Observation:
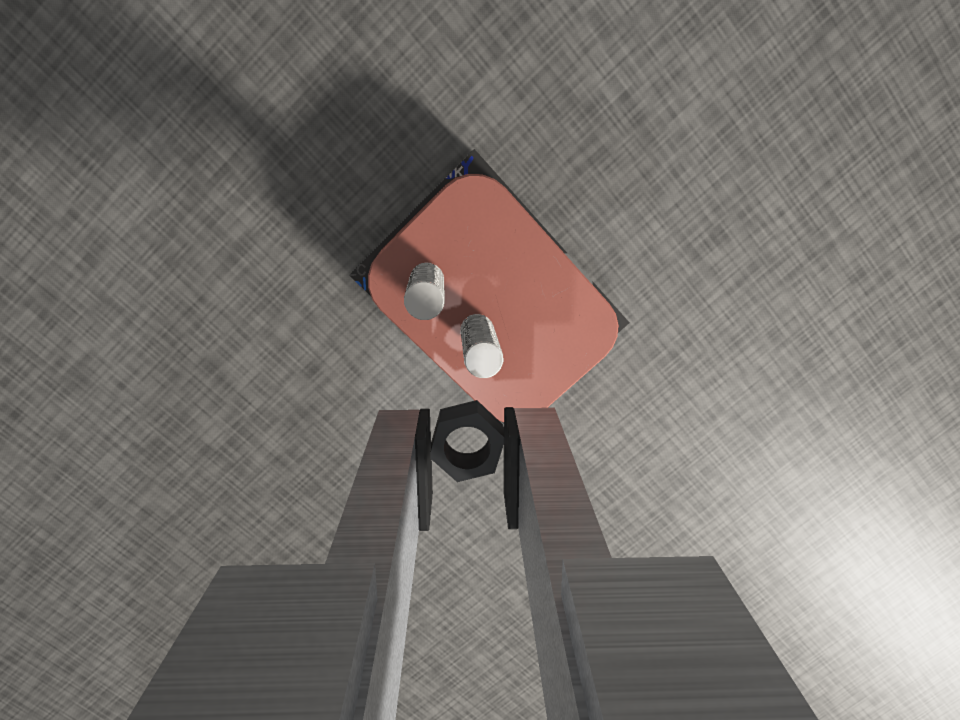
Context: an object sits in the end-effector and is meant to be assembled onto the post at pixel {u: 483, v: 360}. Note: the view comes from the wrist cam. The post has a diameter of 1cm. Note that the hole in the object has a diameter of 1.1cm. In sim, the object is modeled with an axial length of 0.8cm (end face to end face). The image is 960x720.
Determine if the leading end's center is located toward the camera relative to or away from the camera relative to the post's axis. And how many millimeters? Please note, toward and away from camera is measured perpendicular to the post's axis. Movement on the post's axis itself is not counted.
15.8 mm away
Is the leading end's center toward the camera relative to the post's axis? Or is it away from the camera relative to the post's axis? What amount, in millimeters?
15.8 mm away
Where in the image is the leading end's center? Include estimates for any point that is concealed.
[467, 433]
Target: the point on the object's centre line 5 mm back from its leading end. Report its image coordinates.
[467, 441]
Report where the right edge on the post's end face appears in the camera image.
[502, 357]
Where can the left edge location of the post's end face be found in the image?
[464, 363]
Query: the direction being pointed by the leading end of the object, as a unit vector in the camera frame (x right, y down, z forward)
[-0.02, -0.31, 0.95]
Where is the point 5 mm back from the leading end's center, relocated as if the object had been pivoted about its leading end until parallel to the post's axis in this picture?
[467, 441]
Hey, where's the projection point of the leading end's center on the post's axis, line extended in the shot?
[485, 368]
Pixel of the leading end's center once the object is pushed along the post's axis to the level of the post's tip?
[466, 422]
